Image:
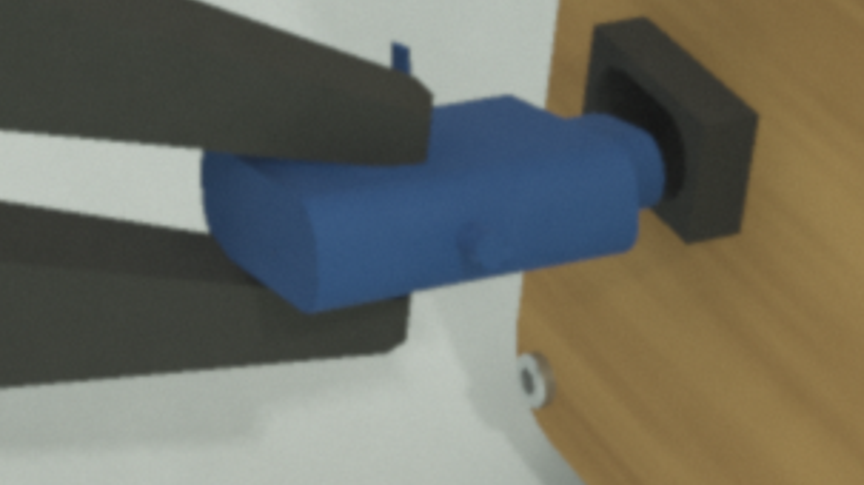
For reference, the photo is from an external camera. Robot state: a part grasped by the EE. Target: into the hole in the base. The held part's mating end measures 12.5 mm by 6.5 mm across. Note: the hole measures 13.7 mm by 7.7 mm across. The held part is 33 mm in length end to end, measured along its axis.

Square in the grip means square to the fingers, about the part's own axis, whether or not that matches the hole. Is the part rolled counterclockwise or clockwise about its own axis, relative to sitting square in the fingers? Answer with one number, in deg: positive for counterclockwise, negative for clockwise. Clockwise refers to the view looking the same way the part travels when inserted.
+17
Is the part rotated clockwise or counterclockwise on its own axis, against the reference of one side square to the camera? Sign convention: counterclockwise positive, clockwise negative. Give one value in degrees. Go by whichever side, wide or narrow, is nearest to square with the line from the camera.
-18
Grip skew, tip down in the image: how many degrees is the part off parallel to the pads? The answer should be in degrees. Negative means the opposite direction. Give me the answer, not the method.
-1
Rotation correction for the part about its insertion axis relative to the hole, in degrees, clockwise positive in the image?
+17
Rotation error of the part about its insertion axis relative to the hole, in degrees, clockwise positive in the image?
-17
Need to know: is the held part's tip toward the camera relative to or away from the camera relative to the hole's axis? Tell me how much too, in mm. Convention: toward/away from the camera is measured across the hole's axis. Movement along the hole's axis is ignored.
2.1 mm toward
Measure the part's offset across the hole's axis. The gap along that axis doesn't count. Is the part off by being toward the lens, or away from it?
Toward the lens, 2.1 mm.
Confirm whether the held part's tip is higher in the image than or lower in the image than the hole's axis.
Lower
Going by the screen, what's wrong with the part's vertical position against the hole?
It's low
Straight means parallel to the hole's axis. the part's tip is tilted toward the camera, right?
yes
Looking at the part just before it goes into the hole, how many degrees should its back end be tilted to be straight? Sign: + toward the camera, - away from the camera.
+3°
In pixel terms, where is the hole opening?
[639, 132]
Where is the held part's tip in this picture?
[627, 159]
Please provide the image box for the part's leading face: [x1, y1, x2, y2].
[592, 114, 663, 204]
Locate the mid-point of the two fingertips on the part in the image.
[420, 219]
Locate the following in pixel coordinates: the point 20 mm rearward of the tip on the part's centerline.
[408, 197]
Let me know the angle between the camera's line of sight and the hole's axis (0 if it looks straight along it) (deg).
59
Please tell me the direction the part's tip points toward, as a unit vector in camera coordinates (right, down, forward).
[0.92, -0.10, 0.38]
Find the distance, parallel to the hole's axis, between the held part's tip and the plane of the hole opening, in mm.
2.9 mm
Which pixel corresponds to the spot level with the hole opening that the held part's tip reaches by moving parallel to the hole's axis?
[656, 153]
